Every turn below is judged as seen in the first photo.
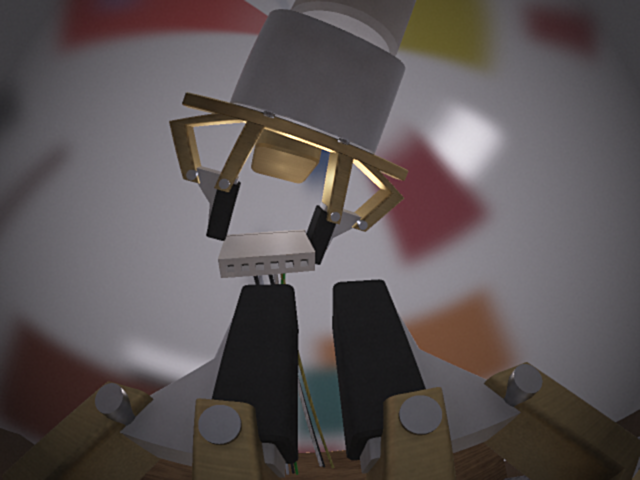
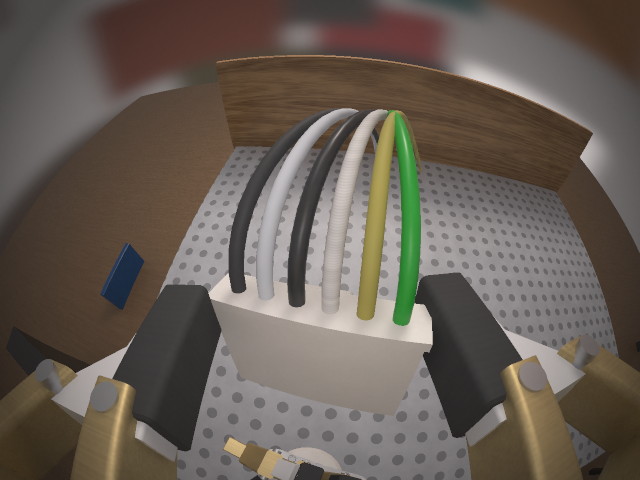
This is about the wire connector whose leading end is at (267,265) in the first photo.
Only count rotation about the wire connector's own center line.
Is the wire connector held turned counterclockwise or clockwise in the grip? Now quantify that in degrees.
Counterclockwise, 20 deg
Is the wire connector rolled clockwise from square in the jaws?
No
